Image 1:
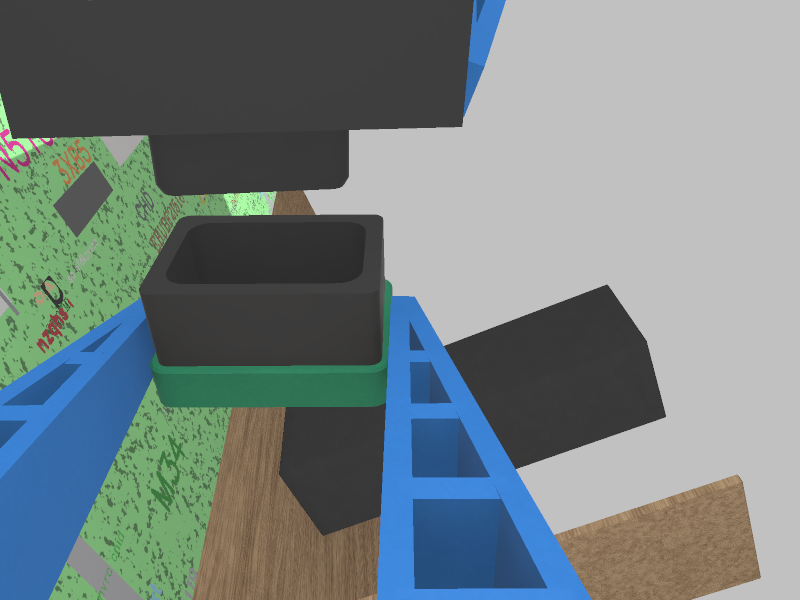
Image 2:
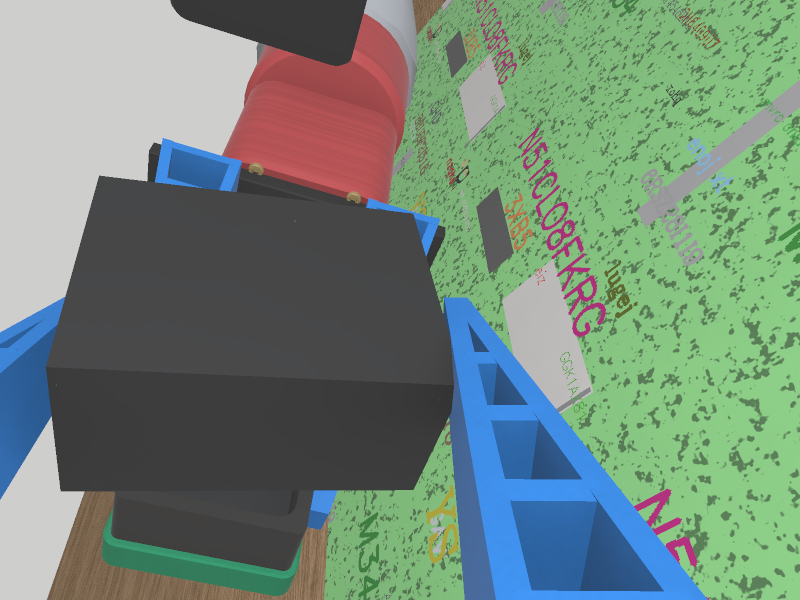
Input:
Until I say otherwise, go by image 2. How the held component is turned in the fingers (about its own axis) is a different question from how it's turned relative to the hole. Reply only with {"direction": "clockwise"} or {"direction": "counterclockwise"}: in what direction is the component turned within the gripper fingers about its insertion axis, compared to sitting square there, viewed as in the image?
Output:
{"direction": "counterclockwise"}
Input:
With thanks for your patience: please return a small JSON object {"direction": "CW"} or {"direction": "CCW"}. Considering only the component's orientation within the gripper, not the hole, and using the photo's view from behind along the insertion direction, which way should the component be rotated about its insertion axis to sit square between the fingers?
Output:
{"direction": "CW"}
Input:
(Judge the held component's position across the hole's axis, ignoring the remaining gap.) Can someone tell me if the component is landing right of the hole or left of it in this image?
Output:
It's landing right of it.
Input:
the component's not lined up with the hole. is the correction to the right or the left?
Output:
to the left
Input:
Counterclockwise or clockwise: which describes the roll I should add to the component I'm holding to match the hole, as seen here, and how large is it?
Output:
Clockwise, 12°.
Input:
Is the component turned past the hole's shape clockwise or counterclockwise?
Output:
counterclockwise
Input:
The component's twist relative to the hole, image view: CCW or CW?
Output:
CCW
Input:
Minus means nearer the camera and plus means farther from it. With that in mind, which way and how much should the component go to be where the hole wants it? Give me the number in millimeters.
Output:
+3 mm
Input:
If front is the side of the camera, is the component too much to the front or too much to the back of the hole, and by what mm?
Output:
Too much to the front, 3 mm.
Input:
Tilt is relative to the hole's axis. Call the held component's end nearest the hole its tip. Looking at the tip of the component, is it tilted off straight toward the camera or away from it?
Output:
Away
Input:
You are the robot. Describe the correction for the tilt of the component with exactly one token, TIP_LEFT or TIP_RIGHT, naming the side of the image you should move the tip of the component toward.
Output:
TIP_LEFT
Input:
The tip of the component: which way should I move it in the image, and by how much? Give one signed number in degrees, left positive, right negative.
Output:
3°
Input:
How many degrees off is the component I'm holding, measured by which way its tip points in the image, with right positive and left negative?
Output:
3°
